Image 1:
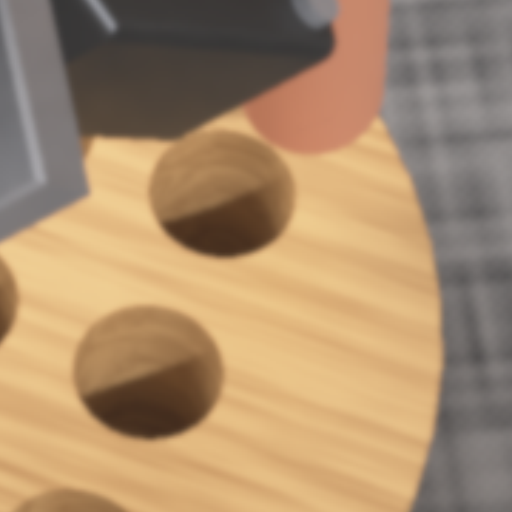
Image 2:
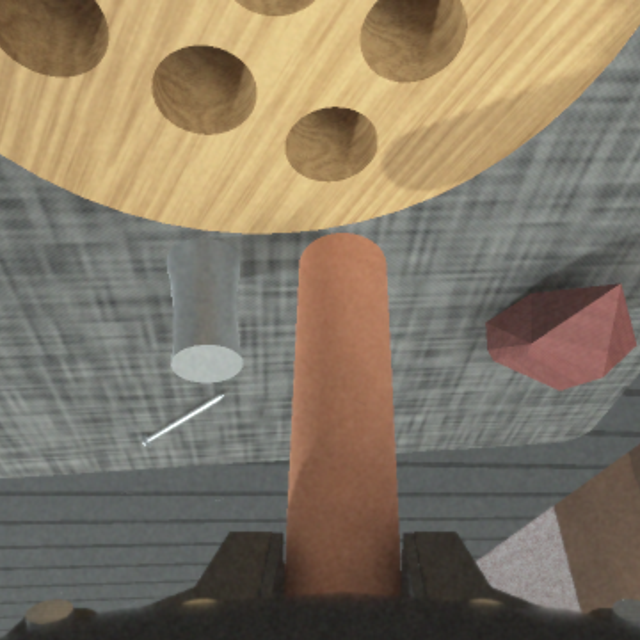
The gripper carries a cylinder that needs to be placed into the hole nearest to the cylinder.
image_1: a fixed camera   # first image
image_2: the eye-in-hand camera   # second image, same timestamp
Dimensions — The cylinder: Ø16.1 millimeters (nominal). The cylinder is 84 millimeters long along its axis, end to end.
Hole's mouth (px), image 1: (222, 193)
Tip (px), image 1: (311, 88)
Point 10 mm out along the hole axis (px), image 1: (229, 151)
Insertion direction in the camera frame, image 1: [0.03, 0.43, 0.90]
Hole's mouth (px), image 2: (331, 146)
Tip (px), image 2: (342, 267)
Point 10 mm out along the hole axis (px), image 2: (337, 185)
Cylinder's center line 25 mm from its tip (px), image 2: (342, 372)
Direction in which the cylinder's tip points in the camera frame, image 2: [0.00, -0.82, 0.57]
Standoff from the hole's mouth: 22 mm
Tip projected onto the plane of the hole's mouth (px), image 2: (330, 180)
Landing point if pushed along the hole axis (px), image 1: (291, 184)
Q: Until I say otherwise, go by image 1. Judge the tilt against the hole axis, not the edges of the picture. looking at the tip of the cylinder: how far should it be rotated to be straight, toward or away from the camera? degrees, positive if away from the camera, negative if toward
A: -9°
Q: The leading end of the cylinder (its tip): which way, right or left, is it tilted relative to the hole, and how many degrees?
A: Right, 5°
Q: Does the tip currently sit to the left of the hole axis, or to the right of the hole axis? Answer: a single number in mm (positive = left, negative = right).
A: -8
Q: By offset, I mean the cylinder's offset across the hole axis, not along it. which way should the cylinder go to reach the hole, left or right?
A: left
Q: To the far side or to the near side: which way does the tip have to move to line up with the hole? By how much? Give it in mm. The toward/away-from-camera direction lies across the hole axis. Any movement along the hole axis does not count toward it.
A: 3 mm to the near side
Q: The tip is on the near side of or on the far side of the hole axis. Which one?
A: Far side
